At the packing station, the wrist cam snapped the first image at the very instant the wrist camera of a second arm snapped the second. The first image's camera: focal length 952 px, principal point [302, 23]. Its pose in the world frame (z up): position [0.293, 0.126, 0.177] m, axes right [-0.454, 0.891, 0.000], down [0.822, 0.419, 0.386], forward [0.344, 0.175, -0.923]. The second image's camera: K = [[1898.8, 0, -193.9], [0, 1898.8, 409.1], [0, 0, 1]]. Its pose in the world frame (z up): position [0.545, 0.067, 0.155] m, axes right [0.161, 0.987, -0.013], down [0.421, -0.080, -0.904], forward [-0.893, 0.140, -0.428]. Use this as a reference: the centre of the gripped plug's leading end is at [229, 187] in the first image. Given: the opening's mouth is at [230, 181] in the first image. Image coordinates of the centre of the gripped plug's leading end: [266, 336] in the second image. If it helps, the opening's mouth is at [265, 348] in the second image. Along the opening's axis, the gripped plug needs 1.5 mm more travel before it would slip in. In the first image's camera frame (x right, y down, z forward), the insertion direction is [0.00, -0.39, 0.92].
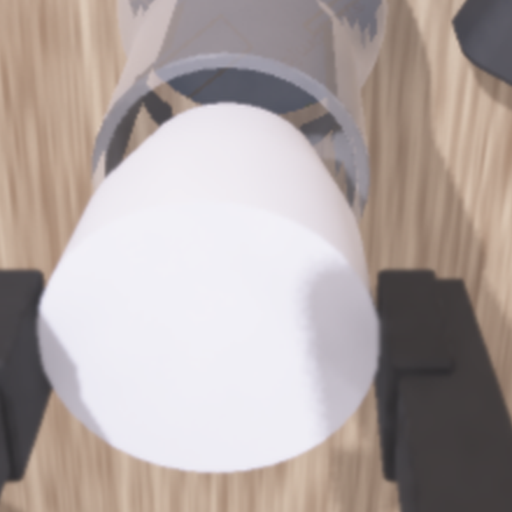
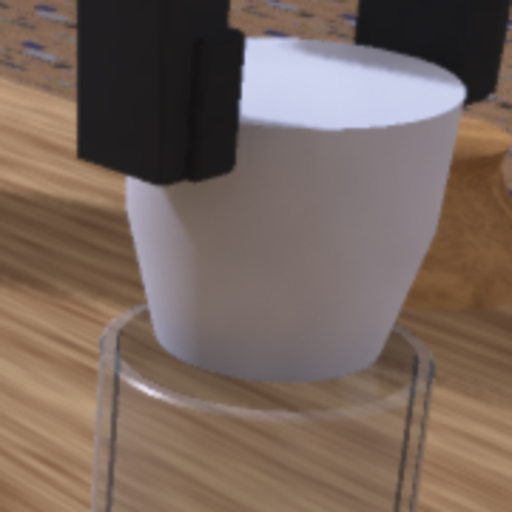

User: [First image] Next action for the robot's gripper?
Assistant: It's lined up and straight, so slide it straight in.
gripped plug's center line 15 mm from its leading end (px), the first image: [220, 258]
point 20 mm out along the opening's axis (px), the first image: [218, 276]
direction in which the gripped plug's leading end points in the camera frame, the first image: [0.00, -0.39, 0.92]
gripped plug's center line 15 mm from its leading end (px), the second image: [279, 210]
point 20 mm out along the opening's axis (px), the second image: [281, 179]
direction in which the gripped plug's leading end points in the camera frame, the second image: [0.01, 0.90, 0.43]
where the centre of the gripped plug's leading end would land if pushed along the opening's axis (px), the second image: [265, 348]
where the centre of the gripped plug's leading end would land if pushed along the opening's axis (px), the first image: [230, 181]
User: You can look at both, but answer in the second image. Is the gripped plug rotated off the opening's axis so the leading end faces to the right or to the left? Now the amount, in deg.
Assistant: 0 deg
